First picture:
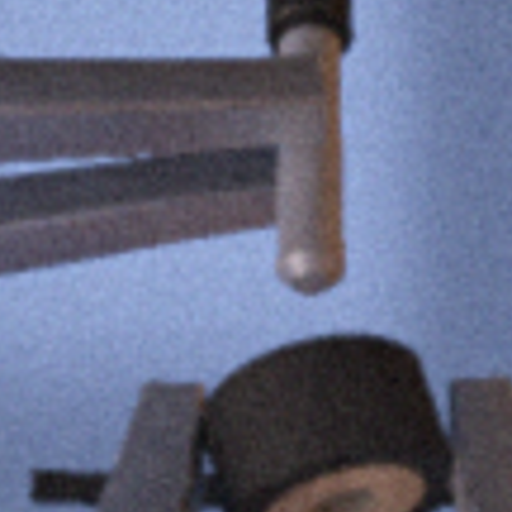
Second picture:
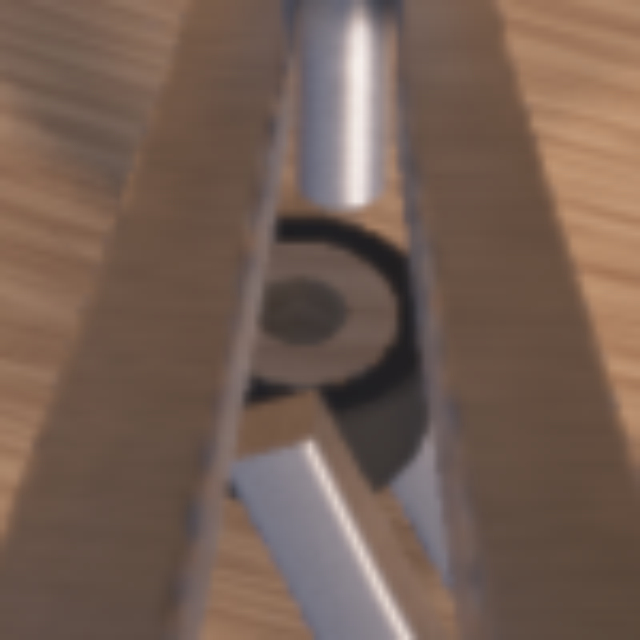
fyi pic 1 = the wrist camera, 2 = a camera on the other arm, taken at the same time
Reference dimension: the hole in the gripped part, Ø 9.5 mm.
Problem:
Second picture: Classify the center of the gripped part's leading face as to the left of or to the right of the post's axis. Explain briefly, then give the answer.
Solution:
Leading end at (300, 310), post at (341, 198)
Gap along the axis ≈ 14.2 mm
Pushed straight on, it lands at (301, 196)
Its miss has a component of 39.8 px to the left
Scale that way ≈ 10.21 px/mm
Offset = 39.8 / 10.21 = 3.9 mm
Answer: left

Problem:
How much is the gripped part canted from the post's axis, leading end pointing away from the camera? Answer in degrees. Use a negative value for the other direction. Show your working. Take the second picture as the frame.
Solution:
Leading end at (300, 310)
10 mm back along its center line: (297, 369)
If it were straight, that would be at (300, 385)
The difference has a component of 14.0 px further from the camera
At about 5.75 px/mm, that's 14.0 / 5.75 = 2.4 mm
Its tail end leans asin(2.4 / 10) = 14° that way, so its leading end points nearer to the camera
Answer: -14

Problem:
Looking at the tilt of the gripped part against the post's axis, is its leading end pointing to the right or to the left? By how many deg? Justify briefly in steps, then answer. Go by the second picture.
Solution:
Leading end at (300, 310)
10 mm back along its center line: (297, 369)
If it were straight, that would be at (300, 385)
The difference has a component of 3.6 px to the left
At about 9.63 px/mm, that's 3.6 / 9.63 = 0.4 mm
Its tail end leans asin(0.4 / 10) = 2° that way, so its leading end points to the right
Answer: right, 2°
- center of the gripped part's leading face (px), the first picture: (311, 393)
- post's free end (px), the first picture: (310, 284)
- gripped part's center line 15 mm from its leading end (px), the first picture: (341, 497)
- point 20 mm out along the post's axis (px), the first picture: (311, 416)
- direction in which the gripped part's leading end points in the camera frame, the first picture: [-0.23, -0.68, 0.70]
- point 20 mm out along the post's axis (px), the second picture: (338, 356)
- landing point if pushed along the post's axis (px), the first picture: (310, 302)
